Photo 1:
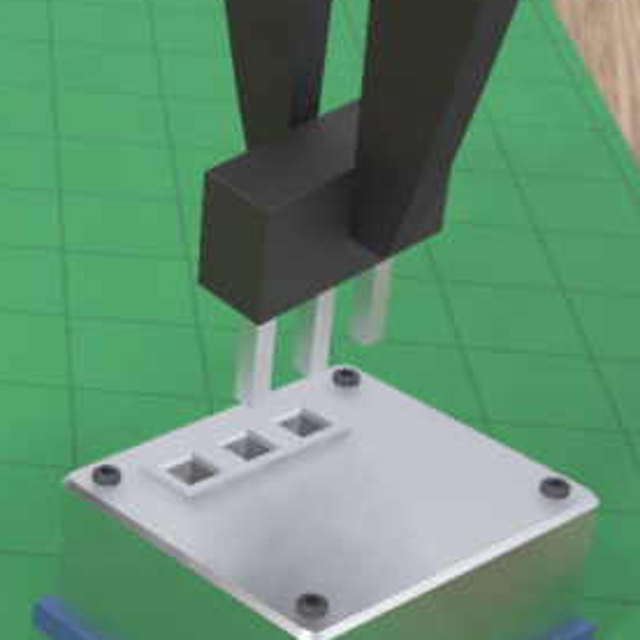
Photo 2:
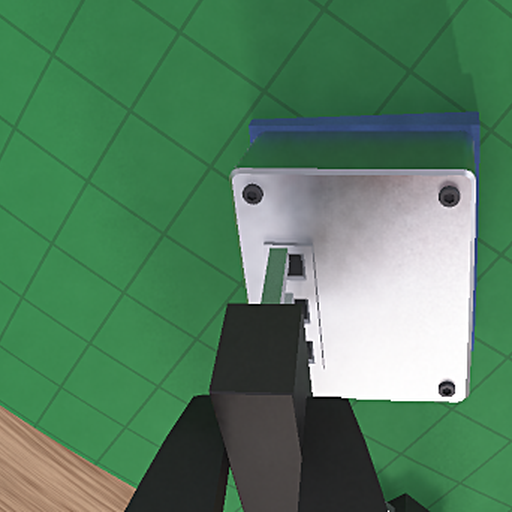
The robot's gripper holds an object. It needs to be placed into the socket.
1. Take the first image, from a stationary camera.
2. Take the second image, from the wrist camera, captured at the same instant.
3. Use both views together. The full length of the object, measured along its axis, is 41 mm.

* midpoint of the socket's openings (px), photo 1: [247, 444]
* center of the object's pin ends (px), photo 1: [309, 367]
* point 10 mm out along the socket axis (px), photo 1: [253, 388]
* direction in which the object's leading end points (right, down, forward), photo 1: [0.04, 0.78, 0.63]
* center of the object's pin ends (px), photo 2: [285, 298]
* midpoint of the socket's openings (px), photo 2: [294, 311]
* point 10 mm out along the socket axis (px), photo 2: [285, 336]
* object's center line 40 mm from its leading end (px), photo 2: [266, 454]
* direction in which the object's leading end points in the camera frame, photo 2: [0.01, -0.46, 0.89]
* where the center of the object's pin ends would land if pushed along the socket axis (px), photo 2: [295, 271]
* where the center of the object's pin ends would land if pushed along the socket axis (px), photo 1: [302, 427]

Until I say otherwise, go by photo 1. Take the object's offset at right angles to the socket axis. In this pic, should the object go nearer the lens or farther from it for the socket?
Nearer

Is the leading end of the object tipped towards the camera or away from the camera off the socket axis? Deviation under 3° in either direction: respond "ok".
away

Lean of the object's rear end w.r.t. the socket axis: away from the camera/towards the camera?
towards

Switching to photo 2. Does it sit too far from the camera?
No.

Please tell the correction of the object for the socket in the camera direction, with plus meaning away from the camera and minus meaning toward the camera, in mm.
+10 mm

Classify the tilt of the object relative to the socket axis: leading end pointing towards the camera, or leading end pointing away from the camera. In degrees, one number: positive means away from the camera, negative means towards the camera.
-6
